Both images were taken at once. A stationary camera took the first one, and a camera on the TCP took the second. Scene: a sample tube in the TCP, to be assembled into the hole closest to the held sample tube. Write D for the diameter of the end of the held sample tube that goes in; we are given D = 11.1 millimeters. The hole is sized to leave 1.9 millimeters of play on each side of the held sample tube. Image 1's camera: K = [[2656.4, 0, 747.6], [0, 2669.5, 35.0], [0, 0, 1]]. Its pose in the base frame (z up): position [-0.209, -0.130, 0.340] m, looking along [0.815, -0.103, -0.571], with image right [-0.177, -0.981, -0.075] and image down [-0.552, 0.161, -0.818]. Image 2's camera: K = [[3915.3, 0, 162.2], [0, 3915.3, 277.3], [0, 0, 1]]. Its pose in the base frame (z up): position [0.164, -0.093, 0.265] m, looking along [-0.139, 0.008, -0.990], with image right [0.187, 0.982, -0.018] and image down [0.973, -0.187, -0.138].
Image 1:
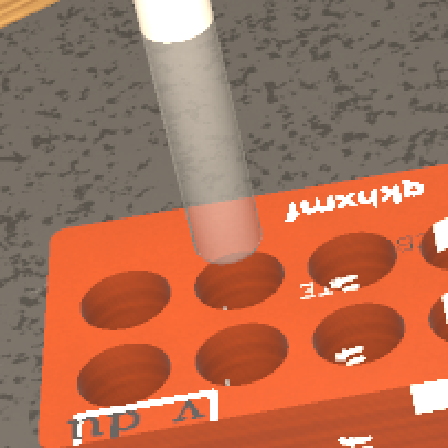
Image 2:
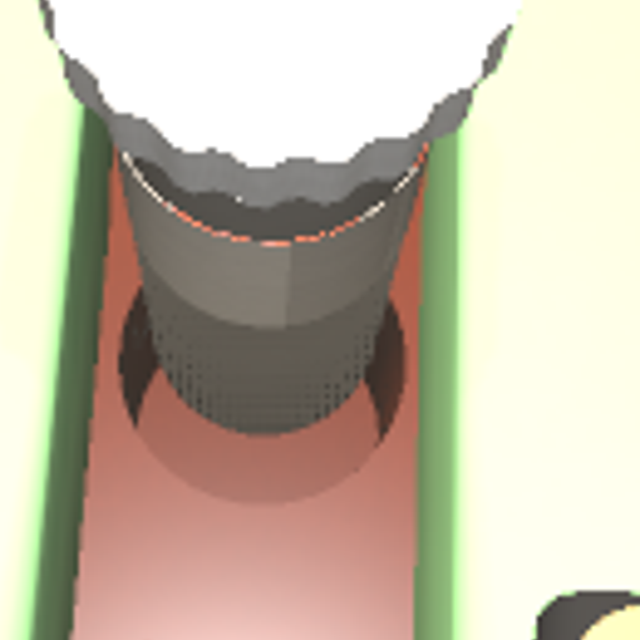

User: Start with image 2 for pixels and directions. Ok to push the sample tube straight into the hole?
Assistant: Yes. It's lined up and straight, so guide it straight in.
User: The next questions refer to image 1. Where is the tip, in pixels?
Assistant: (229, 244)
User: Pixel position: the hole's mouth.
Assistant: (239, 280)
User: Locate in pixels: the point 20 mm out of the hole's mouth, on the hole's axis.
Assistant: (216, 184)
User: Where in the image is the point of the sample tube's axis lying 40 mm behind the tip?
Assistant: (181, 43)
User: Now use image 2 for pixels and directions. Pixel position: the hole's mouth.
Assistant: (262, 361)
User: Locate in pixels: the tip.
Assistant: (264, 326)
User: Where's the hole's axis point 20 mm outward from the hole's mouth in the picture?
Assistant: (265, 311)
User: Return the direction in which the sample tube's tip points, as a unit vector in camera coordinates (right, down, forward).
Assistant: [0.02, 0.14, 0.99]
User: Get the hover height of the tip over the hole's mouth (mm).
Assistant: 8 mm
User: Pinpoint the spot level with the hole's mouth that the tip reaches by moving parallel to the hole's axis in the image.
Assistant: (263, 346)
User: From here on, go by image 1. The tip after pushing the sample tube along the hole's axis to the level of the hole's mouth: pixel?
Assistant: (238, 283)
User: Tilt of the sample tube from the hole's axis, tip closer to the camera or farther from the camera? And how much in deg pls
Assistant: 0°
